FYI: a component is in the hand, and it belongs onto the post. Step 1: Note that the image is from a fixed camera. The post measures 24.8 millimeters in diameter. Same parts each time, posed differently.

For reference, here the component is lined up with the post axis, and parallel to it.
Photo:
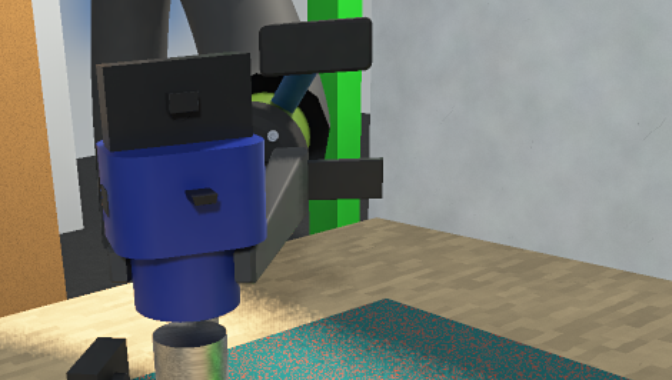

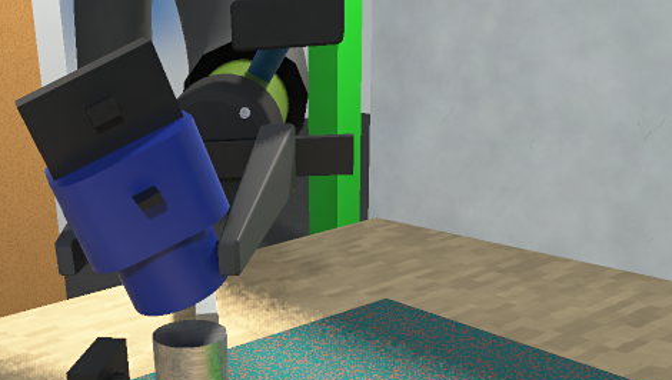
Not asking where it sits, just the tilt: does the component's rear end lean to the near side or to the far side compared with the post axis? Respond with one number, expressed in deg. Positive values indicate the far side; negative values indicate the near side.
-6

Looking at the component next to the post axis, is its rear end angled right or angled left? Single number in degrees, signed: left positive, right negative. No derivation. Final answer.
19

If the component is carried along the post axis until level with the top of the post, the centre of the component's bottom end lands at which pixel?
x=184, y=325

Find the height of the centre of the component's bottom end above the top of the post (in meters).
0.0139 m

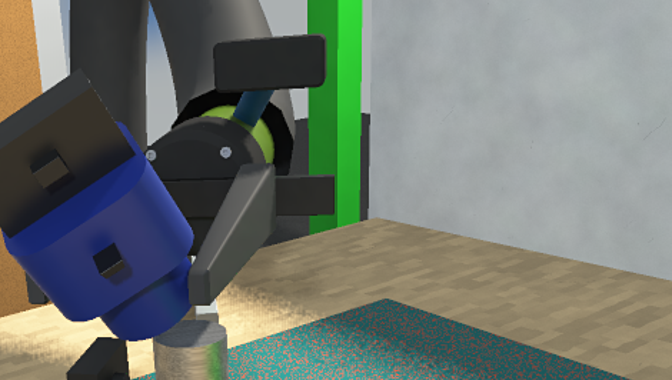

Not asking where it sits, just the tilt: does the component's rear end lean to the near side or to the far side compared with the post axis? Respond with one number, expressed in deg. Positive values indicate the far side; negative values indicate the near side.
-24

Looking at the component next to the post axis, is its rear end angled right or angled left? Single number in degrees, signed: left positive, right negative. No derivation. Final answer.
24

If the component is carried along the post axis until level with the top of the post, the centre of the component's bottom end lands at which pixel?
x=155, y=332

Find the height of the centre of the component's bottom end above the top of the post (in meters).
0.0114 m

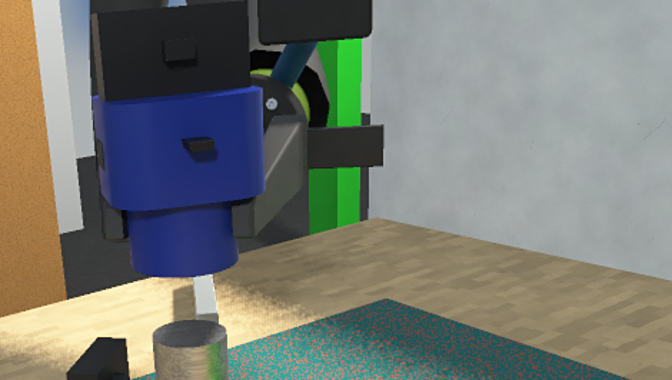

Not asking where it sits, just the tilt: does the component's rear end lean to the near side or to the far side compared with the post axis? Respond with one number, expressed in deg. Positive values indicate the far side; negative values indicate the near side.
0

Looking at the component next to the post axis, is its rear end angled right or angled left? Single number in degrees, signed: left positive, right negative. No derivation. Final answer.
0

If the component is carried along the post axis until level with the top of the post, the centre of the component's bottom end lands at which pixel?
x=189, y=333

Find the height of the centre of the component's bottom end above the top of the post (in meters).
0.0248 m

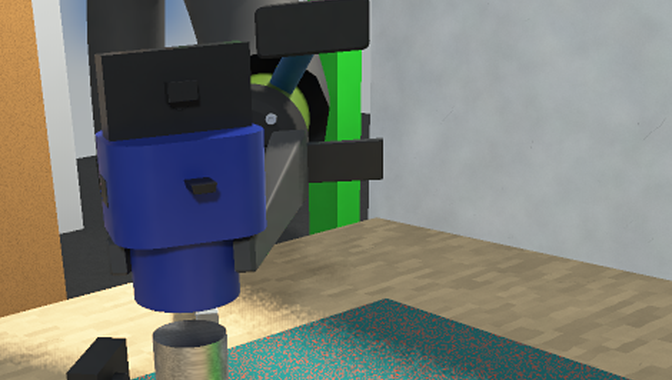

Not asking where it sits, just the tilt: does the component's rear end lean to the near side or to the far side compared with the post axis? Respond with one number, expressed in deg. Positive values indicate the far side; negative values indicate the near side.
0

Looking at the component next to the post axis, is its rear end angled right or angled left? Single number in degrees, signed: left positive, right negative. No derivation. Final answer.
0

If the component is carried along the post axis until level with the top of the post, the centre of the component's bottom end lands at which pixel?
x=189, y=333

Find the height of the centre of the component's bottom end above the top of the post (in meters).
0.0136 m

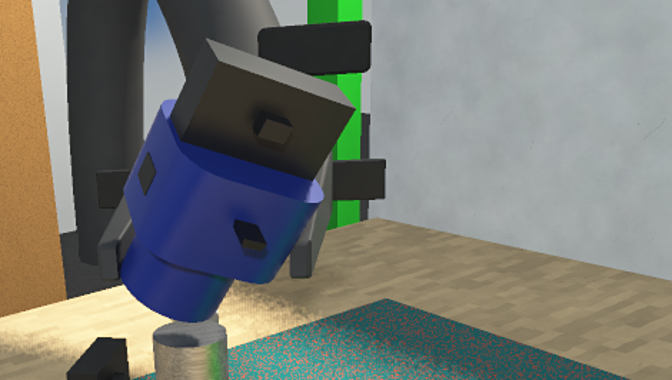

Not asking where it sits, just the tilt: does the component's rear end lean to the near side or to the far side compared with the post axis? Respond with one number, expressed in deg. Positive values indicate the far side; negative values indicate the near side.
-16

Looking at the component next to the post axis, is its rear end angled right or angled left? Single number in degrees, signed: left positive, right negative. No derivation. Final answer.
-27

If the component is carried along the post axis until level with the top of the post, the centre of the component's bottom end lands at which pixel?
x=172, y=334

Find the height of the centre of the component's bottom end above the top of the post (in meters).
0.0165 m

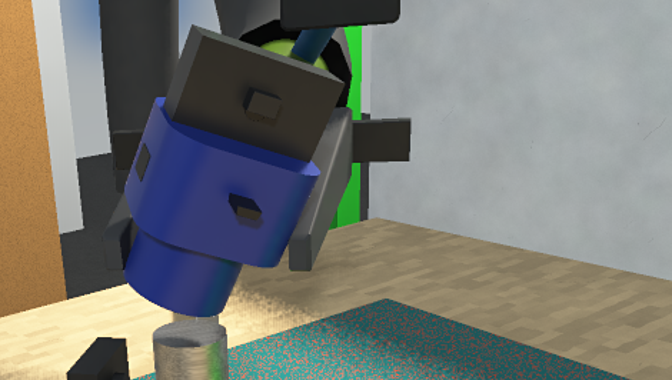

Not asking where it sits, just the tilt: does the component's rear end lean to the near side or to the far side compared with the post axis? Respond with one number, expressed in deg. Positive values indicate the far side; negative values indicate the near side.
-7

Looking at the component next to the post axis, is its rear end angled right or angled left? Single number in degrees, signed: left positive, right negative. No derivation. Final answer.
-24

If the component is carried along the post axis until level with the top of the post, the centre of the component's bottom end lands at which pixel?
x=177, y=338

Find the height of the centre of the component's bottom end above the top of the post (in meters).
0.0173 m

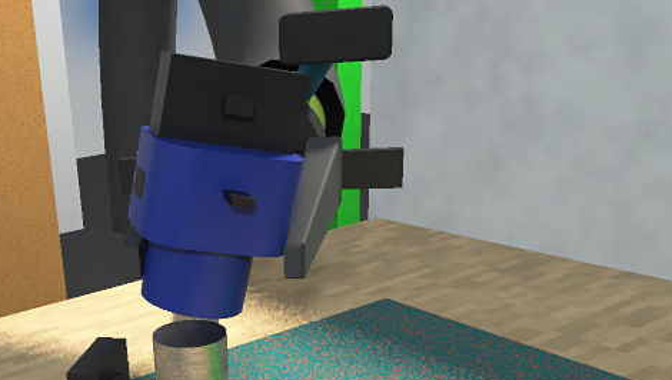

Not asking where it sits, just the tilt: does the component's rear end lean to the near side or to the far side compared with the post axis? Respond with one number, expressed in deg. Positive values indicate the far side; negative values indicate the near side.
2

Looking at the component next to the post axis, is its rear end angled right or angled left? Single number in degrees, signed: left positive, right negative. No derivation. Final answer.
-13

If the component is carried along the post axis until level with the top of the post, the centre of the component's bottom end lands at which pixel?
x=192, y=326

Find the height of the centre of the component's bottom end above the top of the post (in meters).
0.0095 m
